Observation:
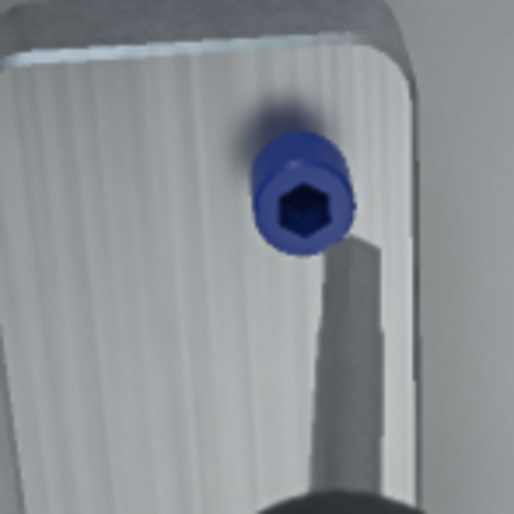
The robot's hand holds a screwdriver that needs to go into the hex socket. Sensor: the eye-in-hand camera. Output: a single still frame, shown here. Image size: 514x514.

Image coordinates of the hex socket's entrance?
x=304, y=210

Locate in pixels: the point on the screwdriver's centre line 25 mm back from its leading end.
x=346, y=473

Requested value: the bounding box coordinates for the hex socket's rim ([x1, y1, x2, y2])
[277, 183, 331, 237]

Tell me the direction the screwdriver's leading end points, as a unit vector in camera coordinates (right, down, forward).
[0.04, -0.65, 0.76]

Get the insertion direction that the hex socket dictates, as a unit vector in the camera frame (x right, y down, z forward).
[-0.06, -0.56, 0.83]

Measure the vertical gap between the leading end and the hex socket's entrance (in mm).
21 mm

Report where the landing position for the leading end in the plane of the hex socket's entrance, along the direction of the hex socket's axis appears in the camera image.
x=331, y=147

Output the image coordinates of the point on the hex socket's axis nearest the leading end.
x=322, y=329

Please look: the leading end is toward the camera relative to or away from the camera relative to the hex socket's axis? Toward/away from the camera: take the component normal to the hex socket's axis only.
toward

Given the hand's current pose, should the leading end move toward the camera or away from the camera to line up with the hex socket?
away

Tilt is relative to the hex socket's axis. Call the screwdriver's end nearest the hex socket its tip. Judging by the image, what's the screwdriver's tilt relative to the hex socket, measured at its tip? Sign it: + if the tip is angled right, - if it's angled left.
6°

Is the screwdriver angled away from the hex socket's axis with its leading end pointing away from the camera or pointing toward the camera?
toward

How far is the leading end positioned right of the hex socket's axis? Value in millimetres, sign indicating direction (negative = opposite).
3

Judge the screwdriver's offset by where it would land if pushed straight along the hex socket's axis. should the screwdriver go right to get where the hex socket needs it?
no
